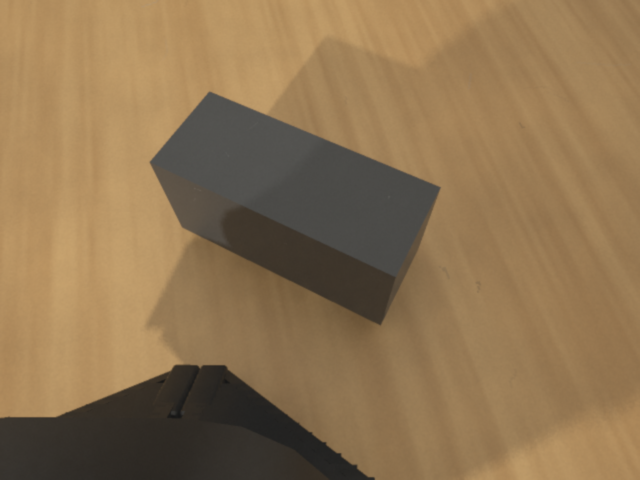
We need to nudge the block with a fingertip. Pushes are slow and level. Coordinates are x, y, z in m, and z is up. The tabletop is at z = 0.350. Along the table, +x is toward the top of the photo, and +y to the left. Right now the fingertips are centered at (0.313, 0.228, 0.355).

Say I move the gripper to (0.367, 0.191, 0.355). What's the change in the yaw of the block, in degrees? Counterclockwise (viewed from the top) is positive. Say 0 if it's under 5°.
44
